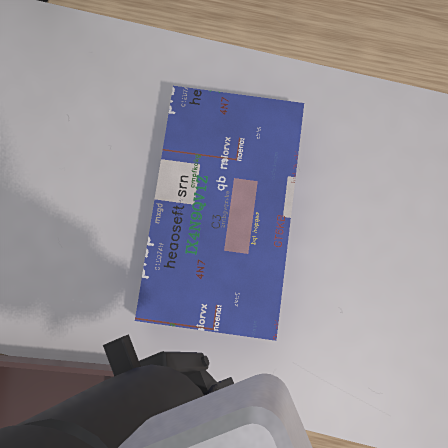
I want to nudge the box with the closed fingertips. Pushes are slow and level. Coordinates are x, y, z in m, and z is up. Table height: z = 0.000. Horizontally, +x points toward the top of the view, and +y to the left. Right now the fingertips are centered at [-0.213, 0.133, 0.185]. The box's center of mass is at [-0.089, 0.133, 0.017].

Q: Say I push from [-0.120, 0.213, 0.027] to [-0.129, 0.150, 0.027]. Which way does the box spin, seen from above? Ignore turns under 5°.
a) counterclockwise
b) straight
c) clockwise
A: a
